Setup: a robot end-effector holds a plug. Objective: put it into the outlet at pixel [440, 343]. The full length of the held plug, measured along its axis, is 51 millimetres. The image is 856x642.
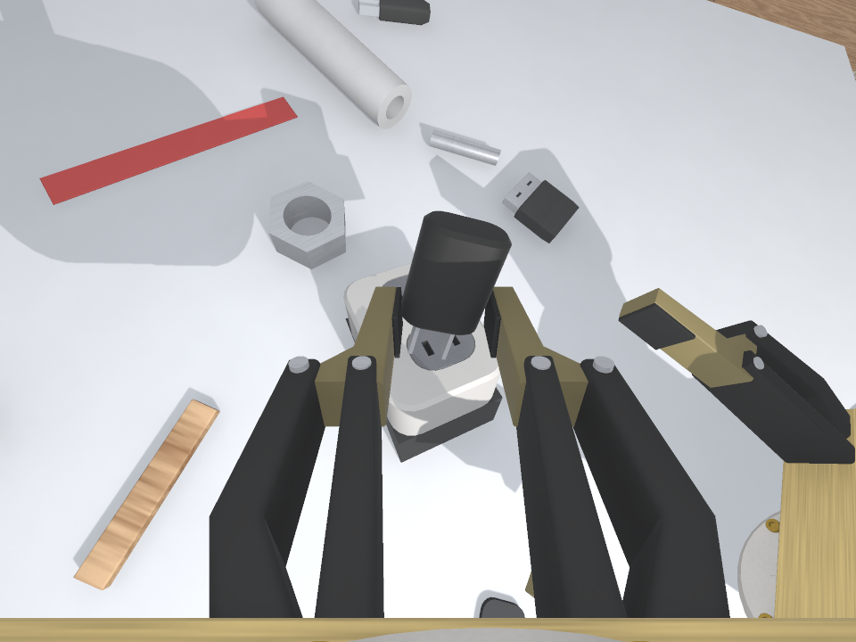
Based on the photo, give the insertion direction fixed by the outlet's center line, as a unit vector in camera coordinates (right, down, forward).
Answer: [-0.02, 0.60, 0.80]
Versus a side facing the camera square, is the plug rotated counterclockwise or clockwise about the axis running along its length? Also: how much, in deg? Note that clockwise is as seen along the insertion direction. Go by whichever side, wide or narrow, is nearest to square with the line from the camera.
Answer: 14° counterclockwise
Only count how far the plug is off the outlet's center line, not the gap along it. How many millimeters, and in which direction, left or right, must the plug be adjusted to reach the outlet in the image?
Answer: 5.7 mm, right
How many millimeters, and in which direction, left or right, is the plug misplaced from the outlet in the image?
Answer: 5.7 mm, left
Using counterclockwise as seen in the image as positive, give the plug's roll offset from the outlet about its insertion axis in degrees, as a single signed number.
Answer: -25
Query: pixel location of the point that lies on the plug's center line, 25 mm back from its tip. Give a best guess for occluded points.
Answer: (444, 297)
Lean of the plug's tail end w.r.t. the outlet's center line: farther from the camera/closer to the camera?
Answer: farther
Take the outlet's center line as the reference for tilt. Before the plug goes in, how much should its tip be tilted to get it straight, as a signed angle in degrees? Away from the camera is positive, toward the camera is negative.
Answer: +18°
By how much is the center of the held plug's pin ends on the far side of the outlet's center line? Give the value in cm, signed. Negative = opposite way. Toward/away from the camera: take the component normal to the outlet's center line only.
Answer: -1.65
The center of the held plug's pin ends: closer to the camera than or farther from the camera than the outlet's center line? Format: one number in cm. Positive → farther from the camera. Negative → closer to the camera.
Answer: -1.65
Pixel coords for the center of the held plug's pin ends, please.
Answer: (426, 351)
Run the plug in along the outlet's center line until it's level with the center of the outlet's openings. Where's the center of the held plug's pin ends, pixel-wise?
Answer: (425, 375)
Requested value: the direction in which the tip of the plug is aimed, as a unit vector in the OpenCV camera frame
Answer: [-0.26, 0.78, 0.57]
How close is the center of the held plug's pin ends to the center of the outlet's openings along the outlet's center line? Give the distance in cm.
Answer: 1.82 cm
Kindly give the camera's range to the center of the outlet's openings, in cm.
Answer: 16.6 cm
